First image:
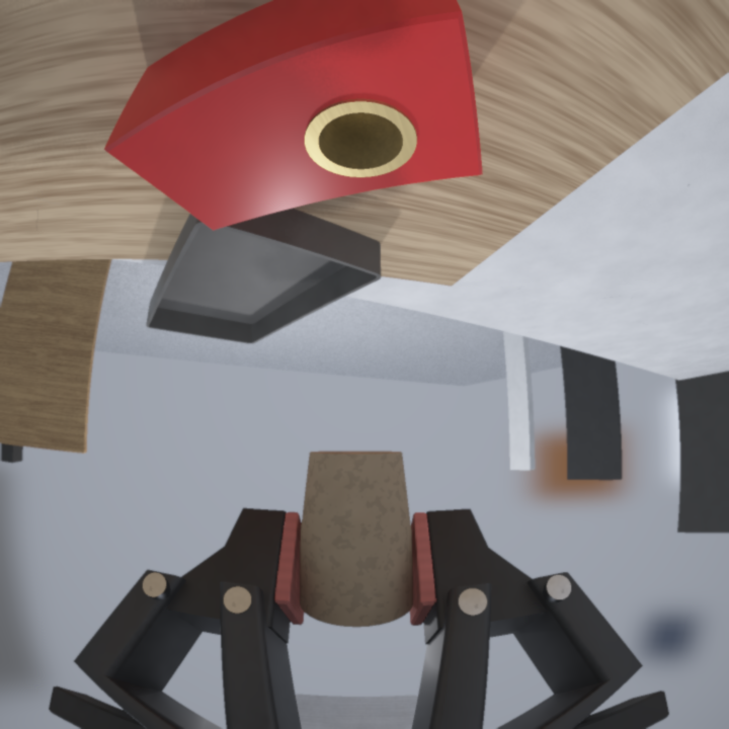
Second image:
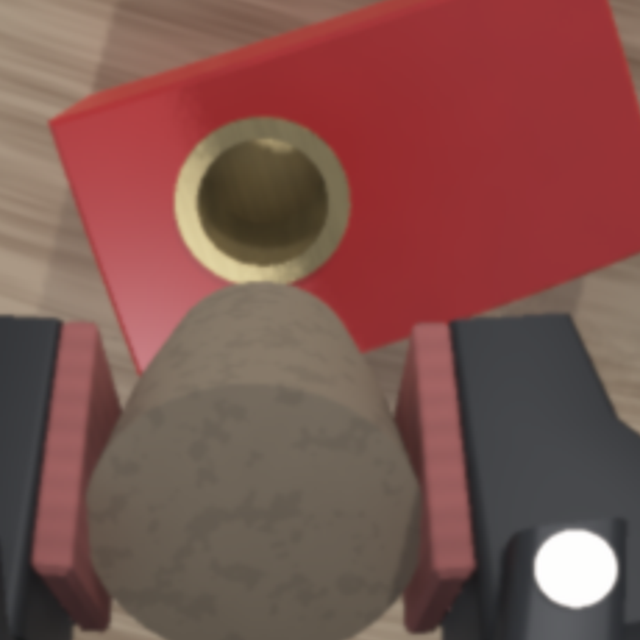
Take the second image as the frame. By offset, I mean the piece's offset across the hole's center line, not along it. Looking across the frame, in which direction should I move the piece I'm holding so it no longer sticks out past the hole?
To the left.
